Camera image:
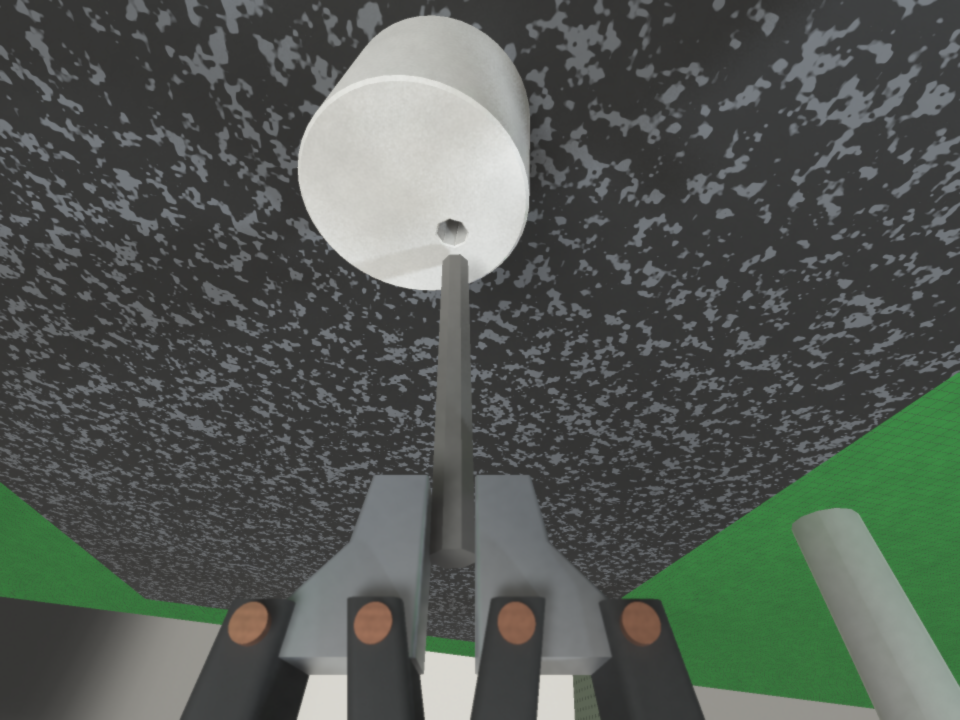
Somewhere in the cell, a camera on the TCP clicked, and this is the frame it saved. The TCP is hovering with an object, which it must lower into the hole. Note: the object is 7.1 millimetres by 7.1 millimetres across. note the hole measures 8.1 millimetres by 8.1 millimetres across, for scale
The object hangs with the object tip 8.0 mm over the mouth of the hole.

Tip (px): [455, 265]
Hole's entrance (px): [451, 233]
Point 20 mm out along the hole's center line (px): [443, 278]
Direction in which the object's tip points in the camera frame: [-0.03, -0.70, 0.72]
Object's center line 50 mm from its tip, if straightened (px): [429, 413]
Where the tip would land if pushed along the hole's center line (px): [458, 248]
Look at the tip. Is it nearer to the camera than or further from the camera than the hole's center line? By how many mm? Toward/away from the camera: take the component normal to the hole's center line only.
Further, 4.4 mm
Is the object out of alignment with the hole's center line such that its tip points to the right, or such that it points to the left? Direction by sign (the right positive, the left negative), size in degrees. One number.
-5
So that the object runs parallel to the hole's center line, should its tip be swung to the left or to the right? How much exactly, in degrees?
Right, 5°
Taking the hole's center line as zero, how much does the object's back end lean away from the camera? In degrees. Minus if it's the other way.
-5
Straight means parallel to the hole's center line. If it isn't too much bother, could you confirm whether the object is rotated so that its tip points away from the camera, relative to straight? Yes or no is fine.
Yes
